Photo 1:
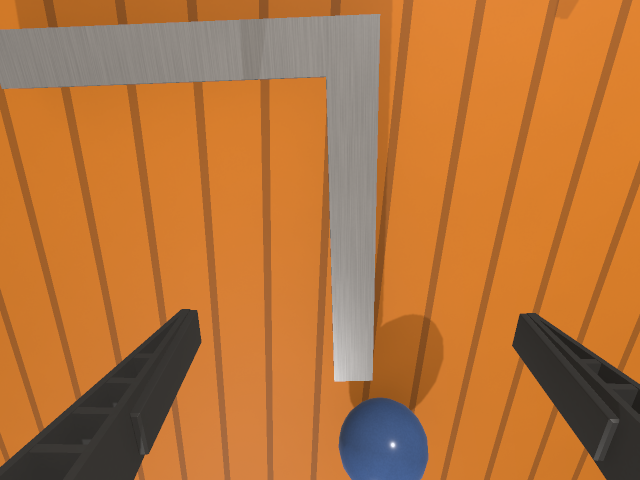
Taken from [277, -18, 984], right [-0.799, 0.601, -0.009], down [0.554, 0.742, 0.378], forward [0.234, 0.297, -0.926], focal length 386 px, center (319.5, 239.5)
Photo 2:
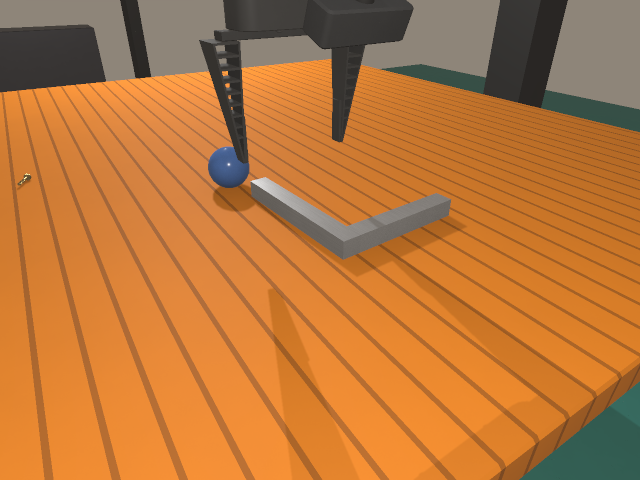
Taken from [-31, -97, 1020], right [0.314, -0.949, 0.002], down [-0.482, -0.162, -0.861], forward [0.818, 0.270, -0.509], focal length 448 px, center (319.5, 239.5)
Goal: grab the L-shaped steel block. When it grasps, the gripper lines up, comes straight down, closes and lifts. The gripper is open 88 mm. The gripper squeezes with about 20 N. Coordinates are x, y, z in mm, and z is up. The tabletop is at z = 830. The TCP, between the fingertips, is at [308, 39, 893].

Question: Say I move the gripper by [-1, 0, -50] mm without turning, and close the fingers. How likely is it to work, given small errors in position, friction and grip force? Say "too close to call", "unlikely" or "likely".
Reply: too close to call

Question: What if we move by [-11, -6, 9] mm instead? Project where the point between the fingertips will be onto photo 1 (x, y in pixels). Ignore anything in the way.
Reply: [381, 311]

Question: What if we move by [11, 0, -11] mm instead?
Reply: [325, 324]

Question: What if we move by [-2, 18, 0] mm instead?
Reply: [398, 364]
